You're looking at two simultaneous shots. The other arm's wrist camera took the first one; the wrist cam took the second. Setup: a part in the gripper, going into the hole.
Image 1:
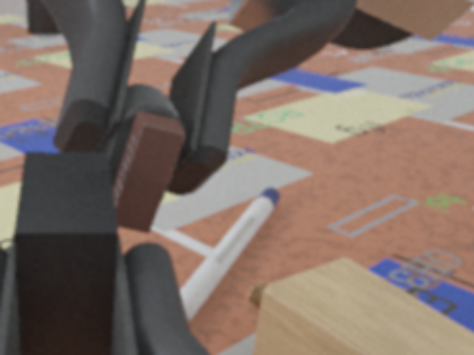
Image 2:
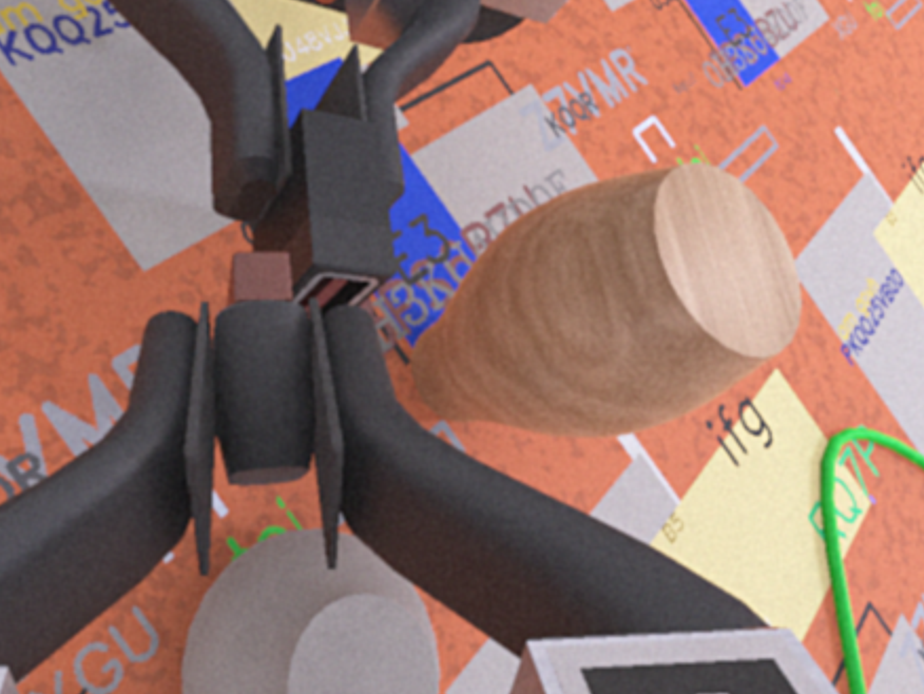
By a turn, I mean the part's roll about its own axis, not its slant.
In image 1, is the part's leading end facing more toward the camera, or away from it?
Toward
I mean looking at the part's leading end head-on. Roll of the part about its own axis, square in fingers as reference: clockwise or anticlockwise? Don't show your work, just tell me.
Anticlockwise
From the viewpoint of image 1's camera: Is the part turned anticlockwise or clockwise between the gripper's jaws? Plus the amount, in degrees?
Anticlockwise, 6 degrees
